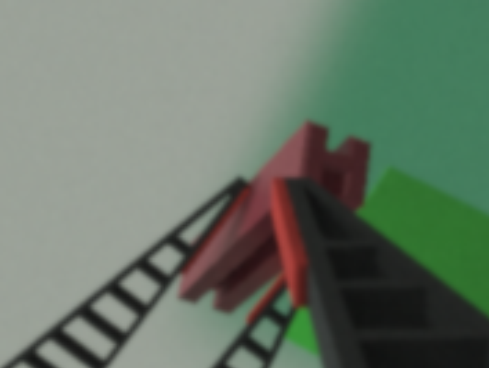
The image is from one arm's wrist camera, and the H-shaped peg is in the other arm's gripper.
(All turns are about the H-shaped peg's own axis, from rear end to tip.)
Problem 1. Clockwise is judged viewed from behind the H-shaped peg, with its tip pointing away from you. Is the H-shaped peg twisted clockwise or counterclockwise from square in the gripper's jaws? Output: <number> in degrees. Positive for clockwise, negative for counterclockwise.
22

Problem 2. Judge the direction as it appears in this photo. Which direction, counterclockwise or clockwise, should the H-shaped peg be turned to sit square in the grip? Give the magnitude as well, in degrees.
clockwise, 22°

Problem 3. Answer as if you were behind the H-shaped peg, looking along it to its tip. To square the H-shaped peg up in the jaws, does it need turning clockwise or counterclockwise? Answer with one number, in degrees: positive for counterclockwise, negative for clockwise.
22
